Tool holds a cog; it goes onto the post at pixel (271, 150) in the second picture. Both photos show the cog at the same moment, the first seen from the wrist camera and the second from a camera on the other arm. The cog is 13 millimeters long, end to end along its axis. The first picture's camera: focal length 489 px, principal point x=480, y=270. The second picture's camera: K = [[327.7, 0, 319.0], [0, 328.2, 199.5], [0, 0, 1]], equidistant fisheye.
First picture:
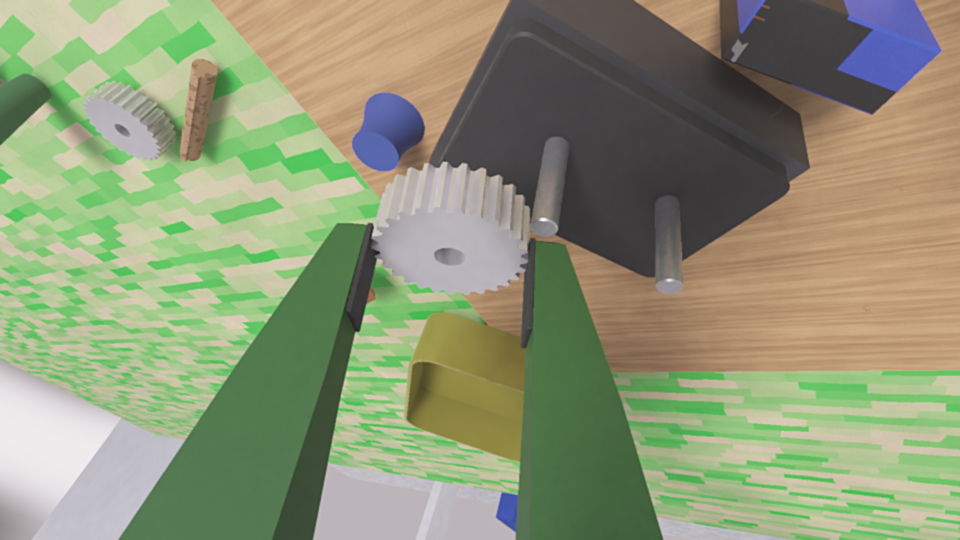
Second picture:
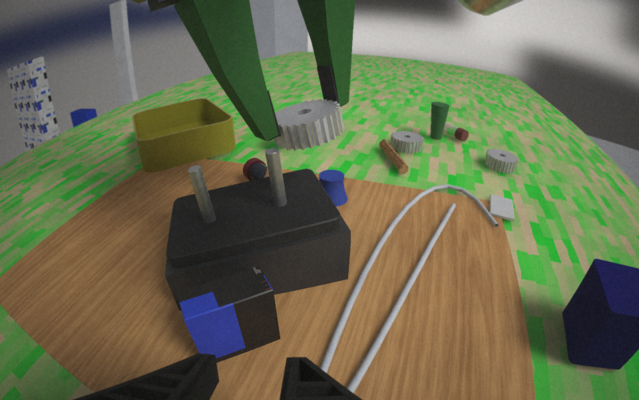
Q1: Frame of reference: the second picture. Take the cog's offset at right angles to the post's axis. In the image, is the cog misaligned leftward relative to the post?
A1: No
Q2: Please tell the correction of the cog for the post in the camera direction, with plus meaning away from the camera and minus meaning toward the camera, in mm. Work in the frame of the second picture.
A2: -10.5 mm
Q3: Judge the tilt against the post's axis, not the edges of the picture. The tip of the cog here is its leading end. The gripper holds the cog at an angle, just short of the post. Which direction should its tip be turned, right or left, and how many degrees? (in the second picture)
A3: Left, 7 degrees
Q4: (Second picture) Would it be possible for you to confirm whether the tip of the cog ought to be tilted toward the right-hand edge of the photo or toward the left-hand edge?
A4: It ought to be tilted toward the left-hand edge.
